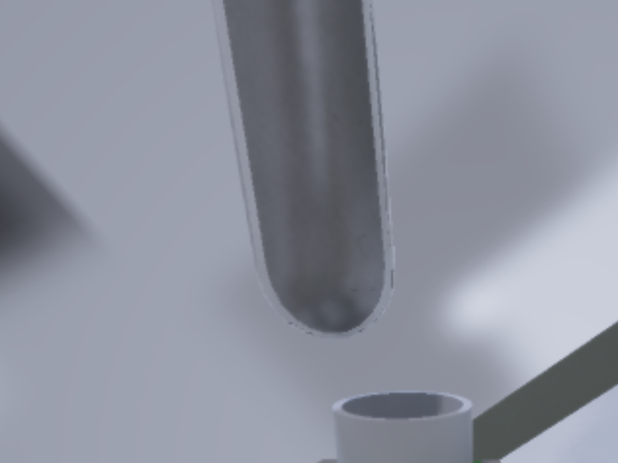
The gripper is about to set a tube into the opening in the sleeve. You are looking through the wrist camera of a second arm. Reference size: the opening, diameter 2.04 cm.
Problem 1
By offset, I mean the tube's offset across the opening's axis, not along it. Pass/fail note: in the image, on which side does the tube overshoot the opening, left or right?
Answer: Left

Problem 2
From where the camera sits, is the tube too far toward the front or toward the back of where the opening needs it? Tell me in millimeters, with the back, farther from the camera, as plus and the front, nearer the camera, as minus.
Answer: -3.2 mm

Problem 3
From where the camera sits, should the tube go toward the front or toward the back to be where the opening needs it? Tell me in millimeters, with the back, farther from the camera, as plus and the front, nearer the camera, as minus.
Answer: +3.2 mm

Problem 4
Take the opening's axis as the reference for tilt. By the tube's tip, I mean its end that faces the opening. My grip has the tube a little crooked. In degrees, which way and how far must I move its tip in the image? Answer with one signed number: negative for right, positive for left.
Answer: 2°
